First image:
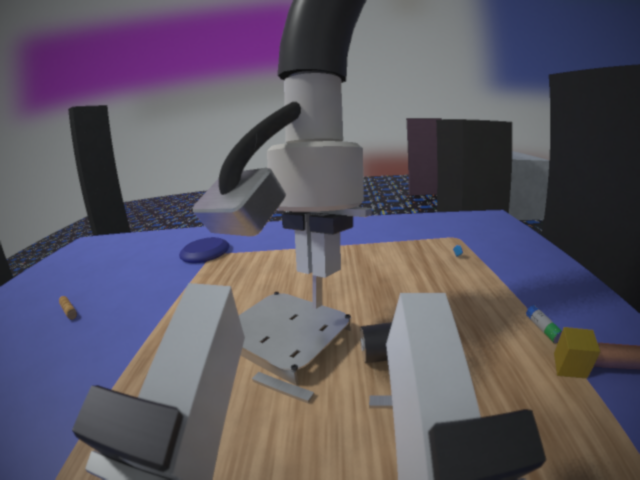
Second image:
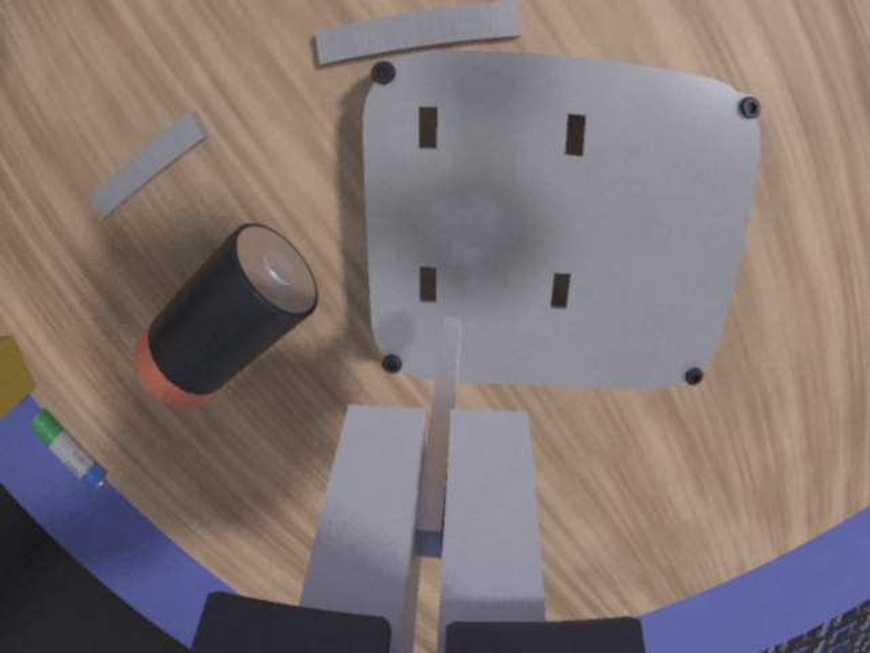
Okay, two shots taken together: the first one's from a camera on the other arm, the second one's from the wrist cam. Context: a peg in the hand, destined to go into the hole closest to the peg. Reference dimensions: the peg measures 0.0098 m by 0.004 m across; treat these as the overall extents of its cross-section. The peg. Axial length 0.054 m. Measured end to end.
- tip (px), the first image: (317, 306)
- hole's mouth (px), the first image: (323, 327)
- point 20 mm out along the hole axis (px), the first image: (321, 310)
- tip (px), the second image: (452, 333)
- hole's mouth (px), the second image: (427, 285)
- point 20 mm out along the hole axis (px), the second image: (418, 318)
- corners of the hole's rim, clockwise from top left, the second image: (419, 266), (436, 267), (436, 302), (419, 302)
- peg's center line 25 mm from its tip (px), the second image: (443, 411)
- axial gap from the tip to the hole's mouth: 19.0 mm
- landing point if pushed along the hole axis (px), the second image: (456, 300)
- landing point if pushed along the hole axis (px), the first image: (319, 323)
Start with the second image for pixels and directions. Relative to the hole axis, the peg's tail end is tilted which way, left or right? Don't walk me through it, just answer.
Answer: right
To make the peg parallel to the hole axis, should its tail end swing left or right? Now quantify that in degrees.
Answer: 1.7° left
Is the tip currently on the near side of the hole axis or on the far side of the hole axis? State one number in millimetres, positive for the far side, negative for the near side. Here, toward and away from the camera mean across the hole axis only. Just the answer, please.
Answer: 2.6
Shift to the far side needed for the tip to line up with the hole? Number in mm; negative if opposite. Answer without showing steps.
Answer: -2.6
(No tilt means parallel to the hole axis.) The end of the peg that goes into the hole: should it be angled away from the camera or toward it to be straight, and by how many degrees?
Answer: Away from the camera, 9.5°
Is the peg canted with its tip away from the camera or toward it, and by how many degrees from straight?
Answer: Tip toward the camera, 9.5°
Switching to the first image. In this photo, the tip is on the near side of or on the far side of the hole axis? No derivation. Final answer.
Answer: far side
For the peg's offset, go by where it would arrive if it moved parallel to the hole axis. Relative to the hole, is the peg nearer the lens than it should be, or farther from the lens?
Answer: Farther
